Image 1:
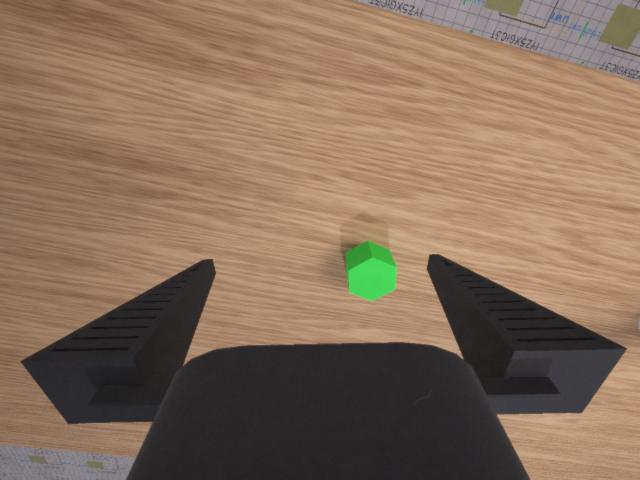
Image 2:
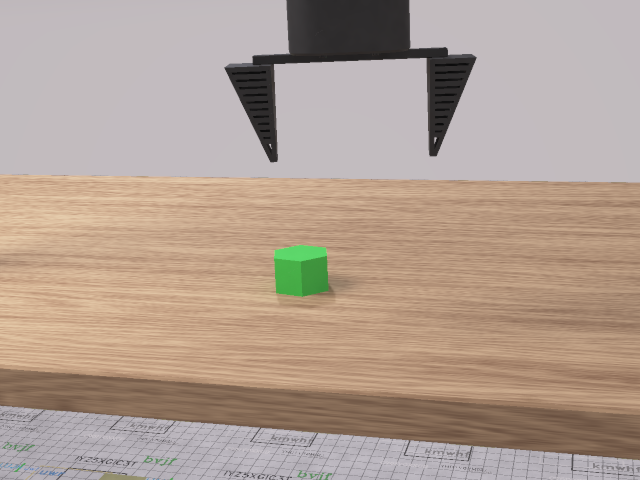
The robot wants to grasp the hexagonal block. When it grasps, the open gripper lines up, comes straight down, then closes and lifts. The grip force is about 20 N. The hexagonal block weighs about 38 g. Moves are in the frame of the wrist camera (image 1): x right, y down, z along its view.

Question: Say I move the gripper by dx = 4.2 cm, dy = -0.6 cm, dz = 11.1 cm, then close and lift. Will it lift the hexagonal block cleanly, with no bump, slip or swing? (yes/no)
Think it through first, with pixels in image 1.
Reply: Open fingertips: (308, 247) and (430, 245)
Their height above the table: 1.8 cm
Way in: clear.
The fingers overlap it by 1.1 cm from their tips.
They only catch its edge, so the first finger pushes it aside.
Answer: no

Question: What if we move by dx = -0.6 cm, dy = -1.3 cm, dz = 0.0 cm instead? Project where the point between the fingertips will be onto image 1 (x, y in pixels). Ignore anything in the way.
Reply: (309, 236)

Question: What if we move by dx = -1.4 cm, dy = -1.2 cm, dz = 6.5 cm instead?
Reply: (301, 239)

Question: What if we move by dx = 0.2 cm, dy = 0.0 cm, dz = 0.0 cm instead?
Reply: (325, 264)

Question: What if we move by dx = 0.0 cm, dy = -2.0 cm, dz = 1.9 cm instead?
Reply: (321, 225)

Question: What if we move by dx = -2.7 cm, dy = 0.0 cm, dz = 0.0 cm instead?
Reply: (265, 264)

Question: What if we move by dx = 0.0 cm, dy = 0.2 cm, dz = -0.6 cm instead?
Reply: (321, 270)

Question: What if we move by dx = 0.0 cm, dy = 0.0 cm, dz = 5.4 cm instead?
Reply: (320, 257)

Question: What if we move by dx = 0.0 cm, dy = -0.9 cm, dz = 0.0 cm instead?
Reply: (321, 245)
